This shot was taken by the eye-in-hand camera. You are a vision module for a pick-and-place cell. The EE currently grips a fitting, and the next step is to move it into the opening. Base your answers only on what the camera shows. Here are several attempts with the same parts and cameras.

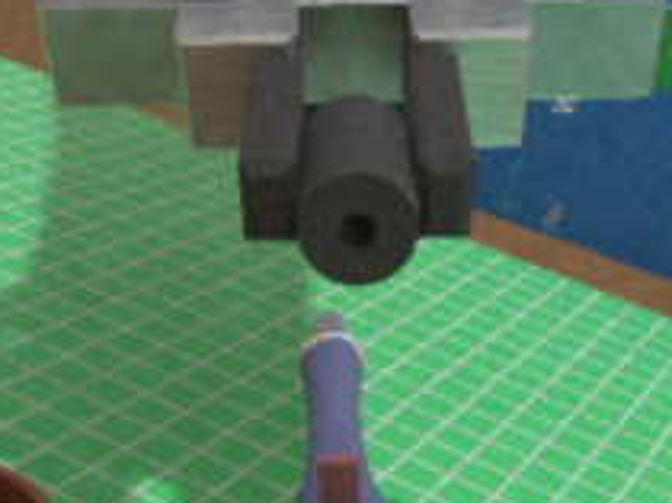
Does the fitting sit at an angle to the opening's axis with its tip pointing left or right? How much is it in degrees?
1° left

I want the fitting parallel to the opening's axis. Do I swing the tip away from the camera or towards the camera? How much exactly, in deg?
11° towards

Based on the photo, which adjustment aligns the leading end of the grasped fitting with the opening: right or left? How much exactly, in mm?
4.0 mm right

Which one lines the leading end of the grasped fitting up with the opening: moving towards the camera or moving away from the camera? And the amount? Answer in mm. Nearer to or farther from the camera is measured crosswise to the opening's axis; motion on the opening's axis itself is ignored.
6.4 mm towards
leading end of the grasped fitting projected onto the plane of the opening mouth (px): (329, 276)
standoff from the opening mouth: 12.1 mm

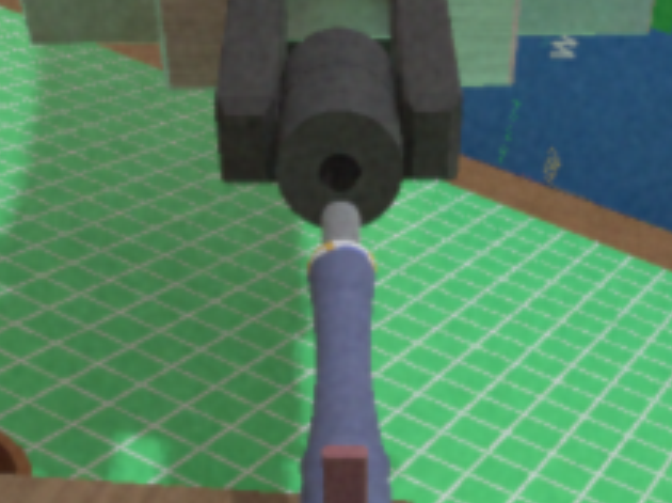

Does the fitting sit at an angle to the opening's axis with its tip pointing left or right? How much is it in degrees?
0°

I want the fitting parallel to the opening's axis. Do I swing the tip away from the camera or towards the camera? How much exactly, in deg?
0°

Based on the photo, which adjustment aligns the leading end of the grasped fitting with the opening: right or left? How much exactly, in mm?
0.0 mm

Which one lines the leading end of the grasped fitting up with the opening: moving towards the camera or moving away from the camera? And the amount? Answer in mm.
0.0 mm
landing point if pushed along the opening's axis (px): (339, 173)
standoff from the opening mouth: 10.6 mm
